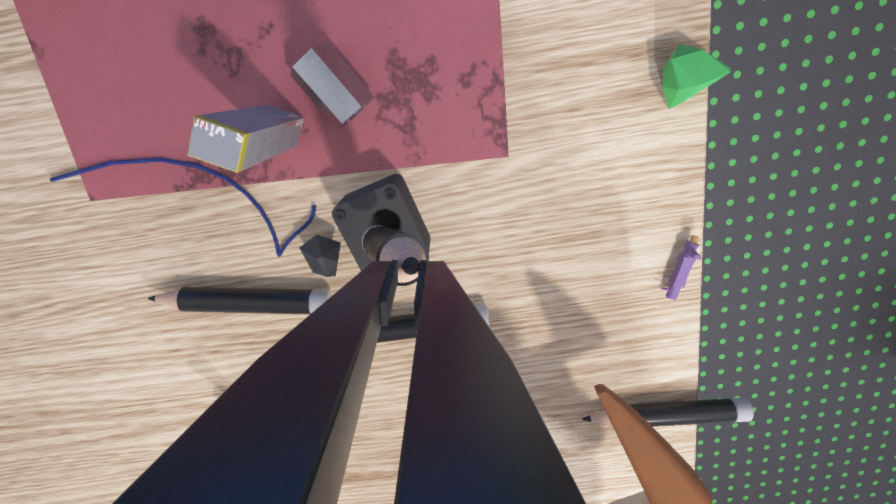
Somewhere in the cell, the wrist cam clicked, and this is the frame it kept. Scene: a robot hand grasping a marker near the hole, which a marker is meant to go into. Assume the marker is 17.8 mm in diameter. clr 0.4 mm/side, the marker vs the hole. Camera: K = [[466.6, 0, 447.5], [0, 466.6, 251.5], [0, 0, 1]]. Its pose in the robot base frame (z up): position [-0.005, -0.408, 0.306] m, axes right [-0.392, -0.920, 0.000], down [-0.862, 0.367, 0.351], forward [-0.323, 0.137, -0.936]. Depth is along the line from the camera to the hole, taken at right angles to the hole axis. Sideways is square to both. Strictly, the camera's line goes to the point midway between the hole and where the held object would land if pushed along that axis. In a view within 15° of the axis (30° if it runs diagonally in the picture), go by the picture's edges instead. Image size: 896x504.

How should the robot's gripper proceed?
Swing the marker's back end 5 degrees to the left and 20 degrees away from the viewer, pivoting on its leading end. Then slide it straight in.
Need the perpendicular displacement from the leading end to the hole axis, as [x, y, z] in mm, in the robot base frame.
[-0.1, 0.1, 0.0]
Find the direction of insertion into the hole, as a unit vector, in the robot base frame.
[0.00, 0.00, -1.00]
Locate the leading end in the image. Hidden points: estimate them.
x=378, y=241
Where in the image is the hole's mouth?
x=385, y=224
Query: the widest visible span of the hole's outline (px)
31
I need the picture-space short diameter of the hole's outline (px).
28
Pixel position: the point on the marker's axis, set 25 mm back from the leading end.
x=382, y=244
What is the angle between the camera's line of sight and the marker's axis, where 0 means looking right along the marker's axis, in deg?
6
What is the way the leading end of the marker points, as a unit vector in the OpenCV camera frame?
[-0.23, -0.08, 0.97]
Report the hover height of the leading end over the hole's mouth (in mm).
32.0
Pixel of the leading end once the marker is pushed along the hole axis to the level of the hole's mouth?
x=385, y=224
